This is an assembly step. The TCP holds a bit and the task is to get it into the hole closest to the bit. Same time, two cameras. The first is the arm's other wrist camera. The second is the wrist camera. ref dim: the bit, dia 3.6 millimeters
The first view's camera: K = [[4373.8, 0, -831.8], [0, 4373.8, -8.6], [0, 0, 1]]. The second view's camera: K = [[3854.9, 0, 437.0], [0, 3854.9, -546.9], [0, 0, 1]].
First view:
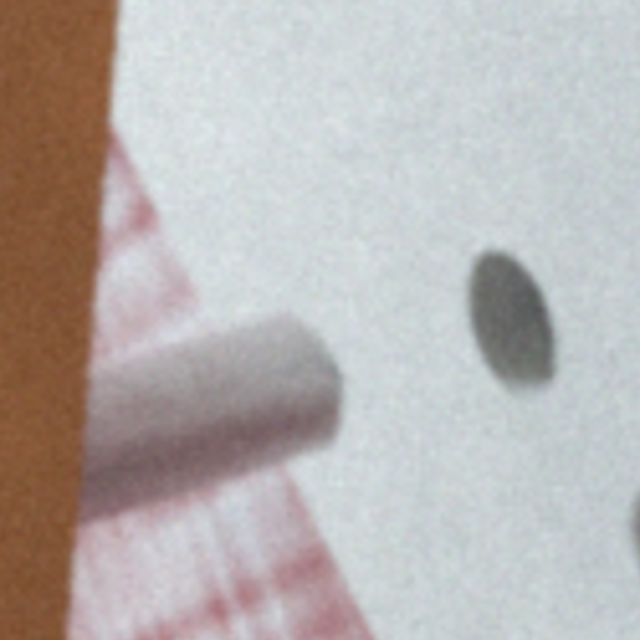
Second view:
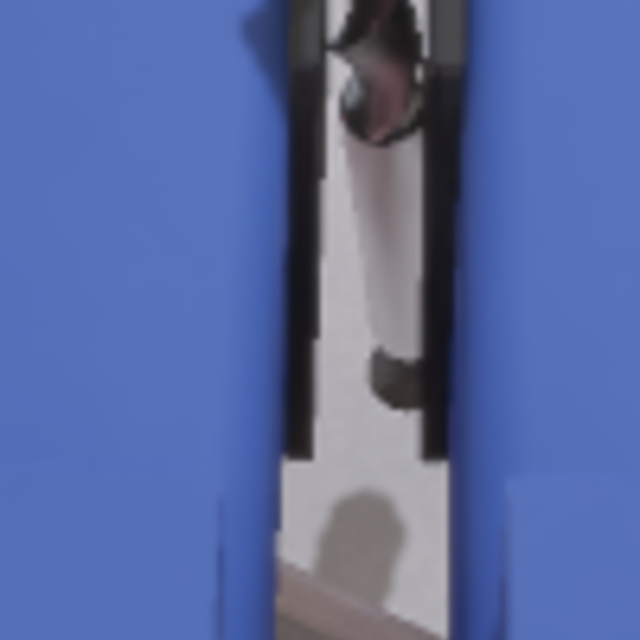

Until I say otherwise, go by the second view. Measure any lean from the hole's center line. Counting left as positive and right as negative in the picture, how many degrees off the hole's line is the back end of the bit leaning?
4°

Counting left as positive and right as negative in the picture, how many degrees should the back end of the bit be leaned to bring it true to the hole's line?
-4°

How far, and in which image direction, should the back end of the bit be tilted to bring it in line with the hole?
4° to the right
